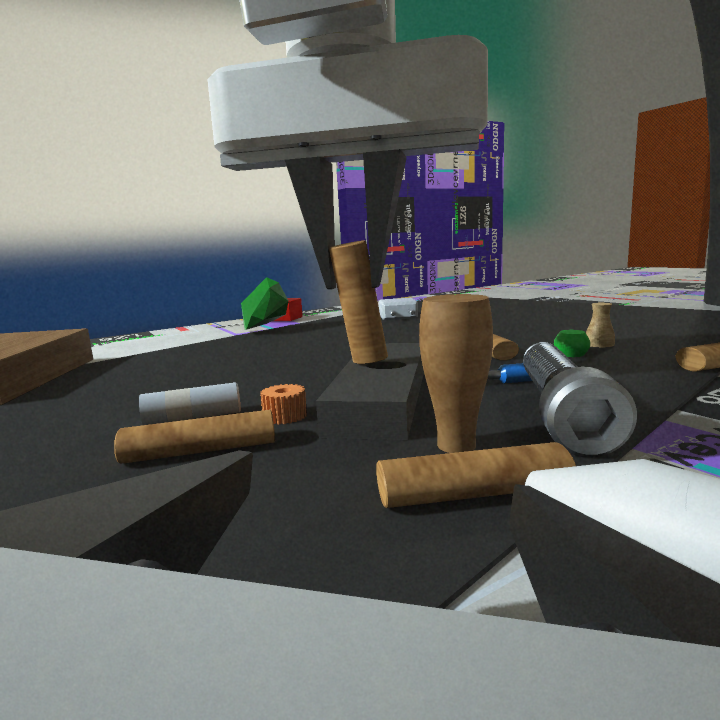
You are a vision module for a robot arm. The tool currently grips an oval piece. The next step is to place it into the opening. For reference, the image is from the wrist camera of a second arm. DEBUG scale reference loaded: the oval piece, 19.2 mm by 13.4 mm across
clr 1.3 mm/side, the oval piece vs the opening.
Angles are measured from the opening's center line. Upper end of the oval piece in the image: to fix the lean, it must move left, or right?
right
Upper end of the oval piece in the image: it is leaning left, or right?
left
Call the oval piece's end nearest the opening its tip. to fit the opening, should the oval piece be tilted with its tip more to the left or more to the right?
left
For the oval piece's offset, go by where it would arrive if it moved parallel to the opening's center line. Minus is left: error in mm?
-8.1 mm
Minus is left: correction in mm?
8.1 mm
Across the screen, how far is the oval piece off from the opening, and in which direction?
8.1 mm to the left
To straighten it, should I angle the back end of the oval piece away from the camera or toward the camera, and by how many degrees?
Away from the camera, 5 degrees
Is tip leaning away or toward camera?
away
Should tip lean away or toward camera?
toward
